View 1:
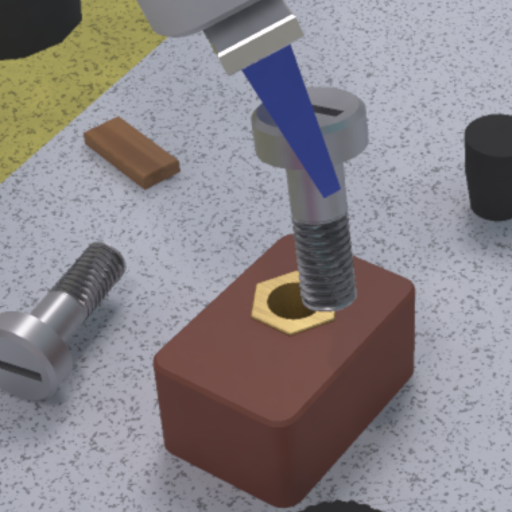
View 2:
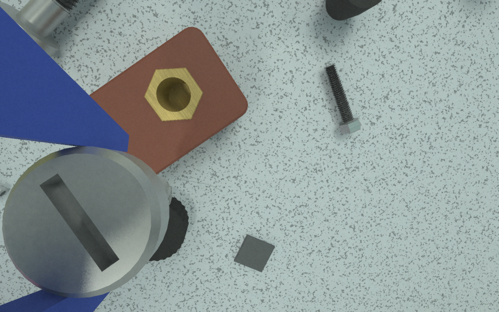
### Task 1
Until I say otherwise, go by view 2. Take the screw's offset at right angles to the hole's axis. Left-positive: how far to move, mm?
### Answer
-3.8 mm

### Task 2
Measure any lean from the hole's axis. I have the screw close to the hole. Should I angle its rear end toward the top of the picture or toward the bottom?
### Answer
Bottom

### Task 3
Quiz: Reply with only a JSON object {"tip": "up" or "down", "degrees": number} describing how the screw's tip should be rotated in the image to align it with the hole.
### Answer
{"tip": "up", "degrees": 12}

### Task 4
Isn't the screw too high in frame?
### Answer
No
